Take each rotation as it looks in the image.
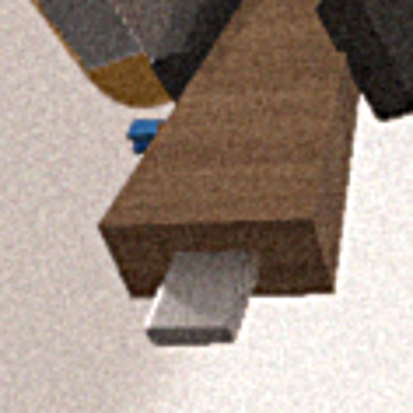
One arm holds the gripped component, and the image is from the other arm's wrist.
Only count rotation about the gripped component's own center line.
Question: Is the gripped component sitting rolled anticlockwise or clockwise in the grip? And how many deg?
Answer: Clockwise, 15.3°
